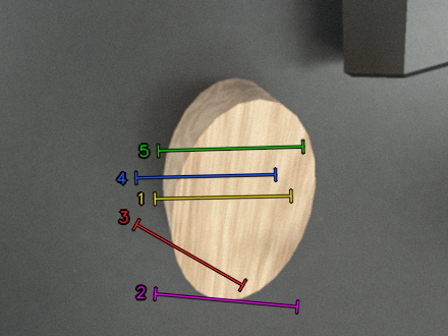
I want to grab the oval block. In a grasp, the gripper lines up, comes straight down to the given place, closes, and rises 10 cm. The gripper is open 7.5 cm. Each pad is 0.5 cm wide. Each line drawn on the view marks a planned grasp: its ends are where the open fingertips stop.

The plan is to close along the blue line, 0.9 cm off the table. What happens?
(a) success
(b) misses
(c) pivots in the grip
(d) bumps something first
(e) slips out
d
